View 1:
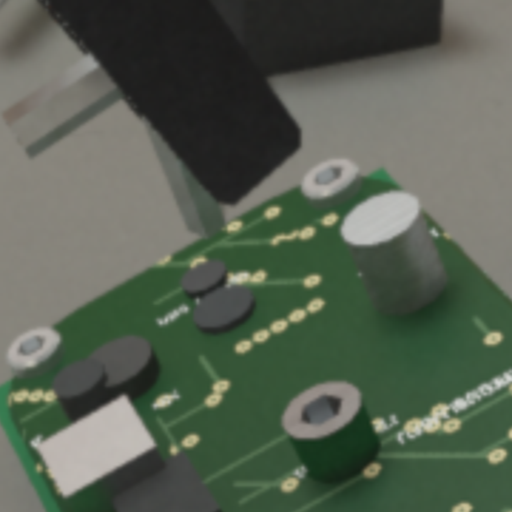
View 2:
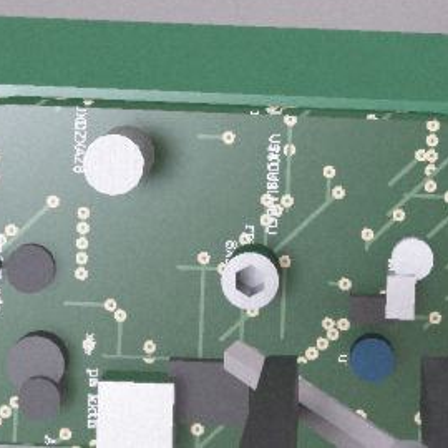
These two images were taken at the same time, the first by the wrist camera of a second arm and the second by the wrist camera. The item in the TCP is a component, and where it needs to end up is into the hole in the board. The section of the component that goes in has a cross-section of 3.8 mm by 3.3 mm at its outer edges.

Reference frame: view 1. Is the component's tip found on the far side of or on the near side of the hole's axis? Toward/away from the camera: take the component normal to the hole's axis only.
Near side

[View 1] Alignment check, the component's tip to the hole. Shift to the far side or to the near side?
Far side

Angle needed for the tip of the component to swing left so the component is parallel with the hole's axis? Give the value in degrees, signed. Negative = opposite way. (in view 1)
-2

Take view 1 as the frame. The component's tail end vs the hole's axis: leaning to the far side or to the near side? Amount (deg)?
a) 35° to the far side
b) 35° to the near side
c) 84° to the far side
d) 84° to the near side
b

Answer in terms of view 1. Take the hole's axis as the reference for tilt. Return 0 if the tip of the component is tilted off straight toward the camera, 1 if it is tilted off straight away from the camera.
1

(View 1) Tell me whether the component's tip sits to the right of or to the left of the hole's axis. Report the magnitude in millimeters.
Left, 1.9 mm

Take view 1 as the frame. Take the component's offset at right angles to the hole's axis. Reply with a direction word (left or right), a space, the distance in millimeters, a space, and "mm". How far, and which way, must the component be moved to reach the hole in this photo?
right 1.9 mm

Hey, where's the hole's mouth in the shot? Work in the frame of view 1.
(321,409)

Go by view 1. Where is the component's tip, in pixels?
(207,218)

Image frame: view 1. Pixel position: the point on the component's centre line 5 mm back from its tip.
(198,194)

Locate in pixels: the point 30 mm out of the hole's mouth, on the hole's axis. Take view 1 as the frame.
(195,136)

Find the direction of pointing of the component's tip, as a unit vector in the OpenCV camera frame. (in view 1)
[0.22, 0.20, 0.95]

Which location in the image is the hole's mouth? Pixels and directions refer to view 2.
(250,281)

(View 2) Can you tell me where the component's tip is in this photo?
(236,356)

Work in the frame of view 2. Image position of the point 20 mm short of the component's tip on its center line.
(341,426)

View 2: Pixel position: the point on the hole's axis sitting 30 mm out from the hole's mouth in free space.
(225,358)

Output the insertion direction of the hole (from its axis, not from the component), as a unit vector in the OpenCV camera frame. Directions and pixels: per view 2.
[0.00, -0.02, 1.00]

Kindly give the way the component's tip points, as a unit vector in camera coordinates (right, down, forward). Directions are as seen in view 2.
[-0.57, -0.08, 0.82]

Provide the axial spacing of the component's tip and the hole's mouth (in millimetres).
23.2 mm

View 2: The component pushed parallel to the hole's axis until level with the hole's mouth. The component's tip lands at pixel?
(253,296)

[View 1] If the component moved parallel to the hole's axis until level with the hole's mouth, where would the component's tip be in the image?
(304,423)

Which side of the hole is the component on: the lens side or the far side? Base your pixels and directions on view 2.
the far side

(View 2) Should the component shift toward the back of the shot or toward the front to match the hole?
Toward the front
